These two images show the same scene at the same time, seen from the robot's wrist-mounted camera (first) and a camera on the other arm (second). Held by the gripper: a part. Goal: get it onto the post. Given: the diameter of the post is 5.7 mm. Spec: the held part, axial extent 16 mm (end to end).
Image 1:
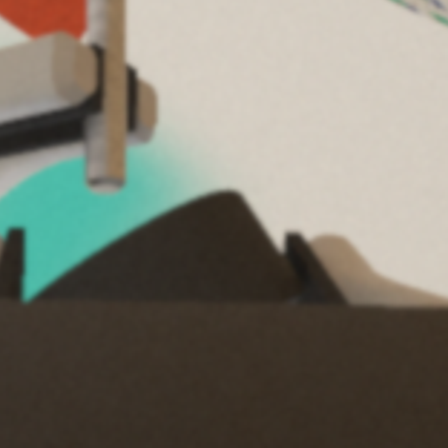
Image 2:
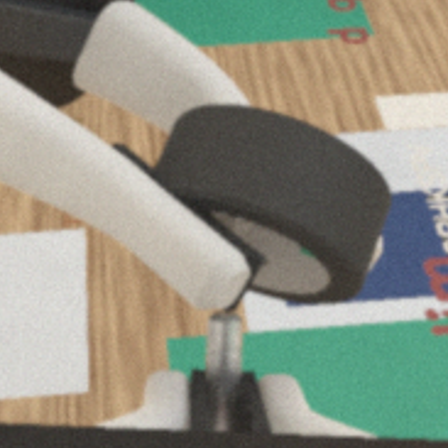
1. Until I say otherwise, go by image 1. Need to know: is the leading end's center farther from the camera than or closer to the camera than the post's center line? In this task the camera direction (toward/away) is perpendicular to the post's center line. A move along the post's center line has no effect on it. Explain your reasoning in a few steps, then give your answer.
Image 1: leading end at [117, 266], post at [105, 189]
Image 2: leading end at [245, 254], post at [225, 313]
Let g be the gap along the axis, d the offset away from image 1's camera, and s the offset to the right in image 1
s ≈ 1.6 mm
In image 1 it looks 10.1 mm out along the axis: 0.95 g + 0.31 d = 10.1
In image 2 it looks 2.9 mm across the axis (right is positive): 0.85 d + 0.52 s = 2.9
Solving: g = 9.8 mm, d = 2.4 mm
Answer: Farther
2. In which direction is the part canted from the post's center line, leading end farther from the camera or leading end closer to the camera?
Closer
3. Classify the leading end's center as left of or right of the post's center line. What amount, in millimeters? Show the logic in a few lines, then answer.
Leading end at [117, 266], post at [105, 189]
Gap along the axis ≈ 9.8 mm
Pushed straight on, it lands at [117, 195]
Its miss has a component of 11.8 px right
Scale that way ≈ 7.4 px/mm
Offset = 11.8 / 7.4 = 1.6 mm
Answer: Right, 1.6 mm
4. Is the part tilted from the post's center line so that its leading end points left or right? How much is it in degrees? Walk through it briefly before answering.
Leading end at [117, 266]
10 mm back along its center line: [157, 333]
If it were straight, that would be at [116, 343]
The difference has a component of 40.6 px right
At about 7.77 px/mm, that's 40.6 / 7.77 = 5.2 mm
Its tail end leans asin(5.2 / 10) = 31° that way, so its leading end points left
Answer: Left, 31 degrees
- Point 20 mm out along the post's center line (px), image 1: [104, 341]
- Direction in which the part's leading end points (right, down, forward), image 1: [-0.51, -0.79, 0.34]
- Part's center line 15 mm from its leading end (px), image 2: [276, 174]
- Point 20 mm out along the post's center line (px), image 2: [229, 190]
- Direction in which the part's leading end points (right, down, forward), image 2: [-0.37, 0.87, -0.32]
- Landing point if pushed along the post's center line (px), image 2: [243, 314]
